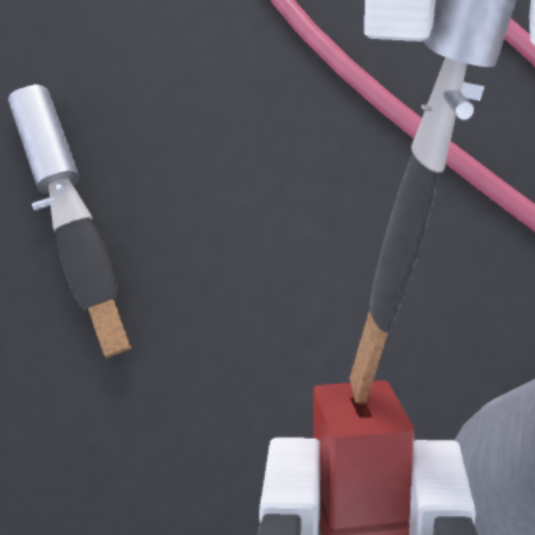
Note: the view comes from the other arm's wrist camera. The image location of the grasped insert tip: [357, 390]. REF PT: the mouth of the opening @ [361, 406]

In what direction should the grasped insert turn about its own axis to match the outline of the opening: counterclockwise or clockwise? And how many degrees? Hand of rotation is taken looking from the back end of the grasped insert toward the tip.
1 deg counterclockwise

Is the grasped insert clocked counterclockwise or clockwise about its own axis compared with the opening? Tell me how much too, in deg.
1 deg clockwise

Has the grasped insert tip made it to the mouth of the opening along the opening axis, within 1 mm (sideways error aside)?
Yes

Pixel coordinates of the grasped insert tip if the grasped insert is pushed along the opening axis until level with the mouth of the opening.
[357, 395]

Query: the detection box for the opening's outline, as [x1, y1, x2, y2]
[350, 396, 373, 417]

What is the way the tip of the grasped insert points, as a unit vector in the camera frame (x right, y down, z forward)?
[-0.24, 0.87, 0.44]

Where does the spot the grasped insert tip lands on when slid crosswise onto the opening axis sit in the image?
[361, 401]

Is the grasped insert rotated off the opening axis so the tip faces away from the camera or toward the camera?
Away

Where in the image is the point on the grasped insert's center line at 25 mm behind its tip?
[397, 257]

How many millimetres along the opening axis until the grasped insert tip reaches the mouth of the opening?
0.9 mm

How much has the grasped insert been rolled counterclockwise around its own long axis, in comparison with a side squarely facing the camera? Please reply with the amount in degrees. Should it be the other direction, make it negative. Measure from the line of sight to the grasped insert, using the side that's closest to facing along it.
19

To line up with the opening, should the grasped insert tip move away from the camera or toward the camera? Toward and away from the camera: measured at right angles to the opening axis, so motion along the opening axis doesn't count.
Toward

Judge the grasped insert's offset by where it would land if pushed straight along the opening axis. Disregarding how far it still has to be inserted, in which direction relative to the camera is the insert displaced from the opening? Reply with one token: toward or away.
away
